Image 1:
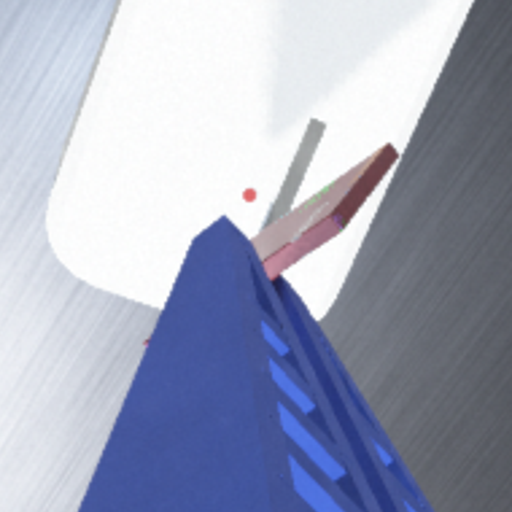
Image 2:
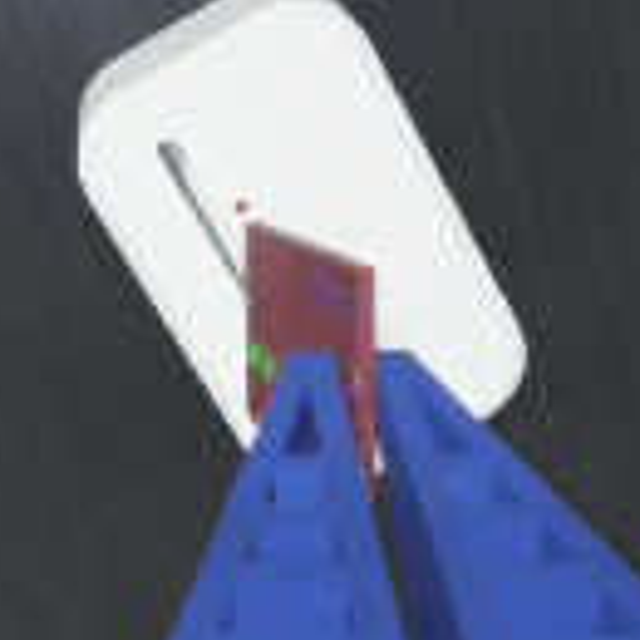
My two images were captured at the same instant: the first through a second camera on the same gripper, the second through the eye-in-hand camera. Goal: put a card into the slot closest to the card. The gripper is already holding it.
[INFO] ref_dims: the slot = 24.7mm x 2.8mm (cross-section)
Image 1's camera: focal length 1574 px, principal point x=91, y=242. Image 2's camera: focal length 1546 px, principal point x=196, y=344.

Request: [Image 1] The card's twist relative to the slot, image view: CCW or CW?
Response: CW

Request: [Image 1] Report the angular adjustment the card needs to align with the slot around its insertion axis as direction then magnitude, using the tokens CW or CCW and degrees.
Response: CCW 30

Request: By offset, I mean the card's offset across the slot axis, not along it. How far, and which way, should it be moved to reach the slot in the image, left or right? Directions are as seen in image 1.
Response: 4 mm left

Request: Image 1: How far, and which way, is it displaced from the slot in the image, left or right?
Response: 4 mm right

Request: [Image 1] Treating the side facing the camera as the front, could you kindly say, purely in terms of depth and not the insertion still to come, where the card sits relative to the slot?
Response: In front of it

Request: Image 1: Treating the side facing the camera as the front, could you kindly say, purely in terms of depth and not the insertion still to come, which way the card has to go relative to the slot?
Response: Toward the back

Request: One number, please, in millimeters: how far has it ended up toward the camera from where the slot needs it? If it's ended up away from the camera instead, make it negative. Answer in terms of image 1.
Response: +6 mm

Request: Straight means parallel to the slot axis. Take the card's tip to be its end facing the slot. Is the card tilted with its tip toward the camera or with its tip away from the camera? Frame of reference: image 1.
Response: It's tilted 9° with its tip away from the camera.

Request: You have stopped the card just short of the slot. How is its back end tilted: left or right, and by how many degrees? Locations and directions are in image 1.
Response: Left, 15°
